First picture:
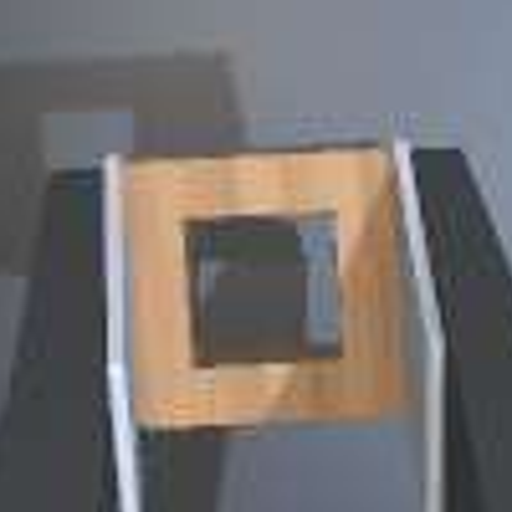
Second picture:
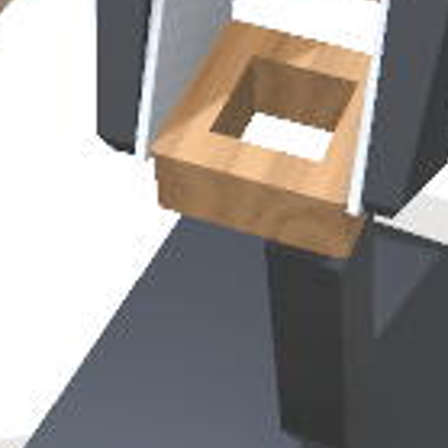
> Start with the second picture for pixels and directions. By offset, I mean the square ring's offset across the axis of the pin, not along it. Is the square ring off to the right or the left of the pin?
It's off to the left.

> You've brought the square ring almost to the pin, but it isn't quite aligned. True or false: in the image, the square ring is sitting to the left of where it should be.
True

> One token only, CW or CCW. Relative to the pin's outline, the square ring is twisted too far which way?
CCW

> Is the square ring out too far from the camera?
No

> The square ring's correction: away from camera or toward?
Away from the camera.
